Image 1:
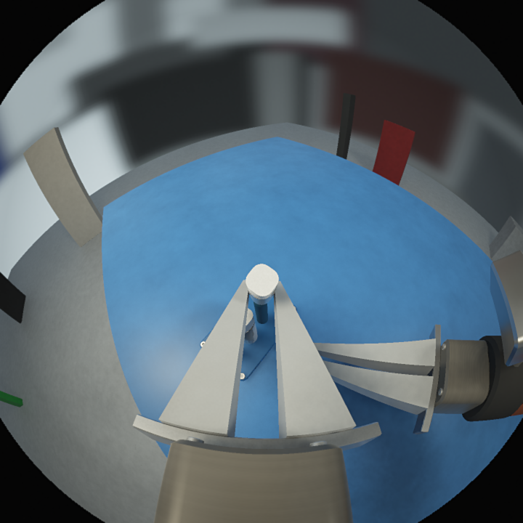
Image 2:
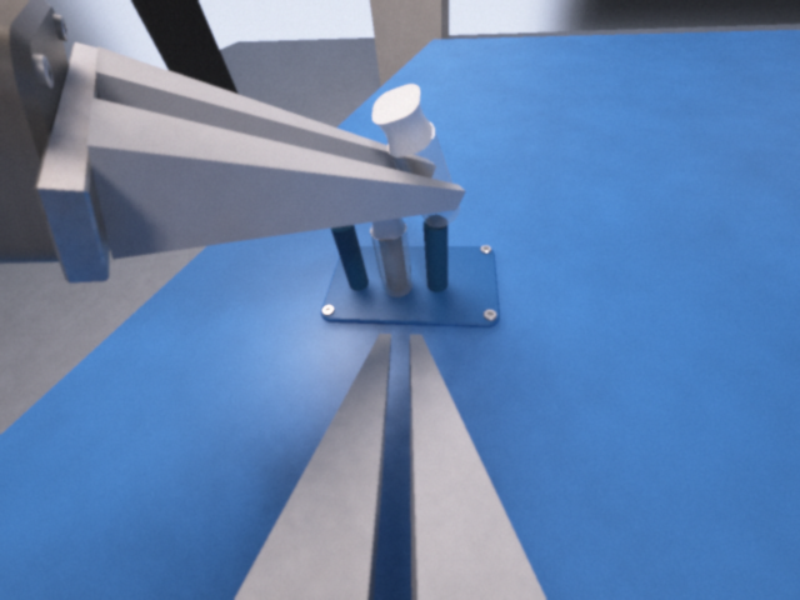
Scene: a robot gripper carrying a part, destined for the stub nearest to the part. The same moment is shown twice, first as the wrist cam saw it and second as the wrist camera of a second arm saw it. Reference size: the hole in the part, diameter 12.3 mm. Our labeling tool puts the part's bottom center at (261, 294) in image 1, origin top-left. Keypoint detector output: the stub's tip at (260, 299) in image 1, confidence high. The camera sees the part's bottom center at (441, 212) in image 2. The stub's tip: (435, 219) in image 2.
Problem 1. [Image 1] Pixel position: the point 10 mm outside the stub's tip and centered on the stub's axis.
(259, 293)
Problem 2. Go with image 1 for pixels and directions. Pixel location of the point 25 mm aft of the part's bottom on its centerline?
(261, 289)
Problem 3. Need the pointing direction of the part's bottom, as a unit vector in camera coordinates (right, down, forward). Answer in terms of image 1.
[-0.01, 0.32, 0.95]
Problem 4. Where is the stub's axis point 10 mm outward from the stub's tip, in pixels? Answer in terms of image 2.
(434, 201)
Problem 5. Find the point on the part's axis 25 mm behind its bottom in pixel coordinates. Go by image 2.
(425, 173)
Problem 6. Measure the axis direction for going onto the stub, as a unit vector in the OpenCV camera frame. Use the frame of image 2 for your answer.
[0.11, 0.64, 0.76]
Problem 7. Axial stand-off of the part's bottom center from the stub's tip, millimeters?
3 mm
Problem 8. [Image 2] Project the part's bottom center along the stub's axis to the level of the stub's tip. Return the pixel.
(441, 218)
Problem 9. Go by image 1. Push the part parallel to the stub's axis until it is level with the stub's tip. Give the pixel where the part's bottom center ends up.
(261, 296)
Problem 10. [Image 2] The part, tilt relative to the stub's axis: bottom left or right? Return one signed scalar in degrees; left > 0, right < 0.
-15
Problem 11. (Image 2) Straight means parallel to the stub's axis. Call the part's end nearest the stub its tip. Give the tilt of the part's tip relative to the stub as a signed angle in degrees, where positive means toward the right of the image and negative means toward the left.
+15°
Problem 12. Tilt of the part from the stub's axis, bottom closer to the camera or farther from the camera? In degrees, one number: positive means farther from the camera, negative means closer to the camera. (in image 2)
14
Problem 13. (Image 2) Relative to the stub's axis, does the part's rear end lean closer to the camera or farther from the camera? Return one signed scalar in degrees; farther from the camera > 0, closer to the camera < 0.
-14
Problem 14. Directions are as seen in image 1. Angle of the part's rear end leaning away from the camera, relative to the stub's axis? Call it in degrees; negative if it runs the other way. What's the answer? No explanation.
-20
